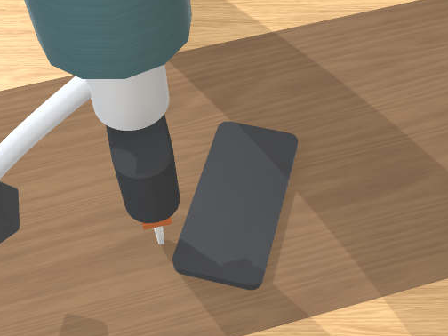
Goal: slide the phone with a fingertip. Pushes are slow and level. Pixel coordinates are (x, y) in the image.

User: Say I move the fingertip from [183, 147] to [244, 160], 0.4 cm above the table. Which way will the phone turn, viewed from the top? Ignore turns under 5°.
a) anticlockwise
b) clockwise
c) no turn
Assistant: b

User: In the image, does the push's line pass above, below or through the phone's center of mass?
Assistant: Above it
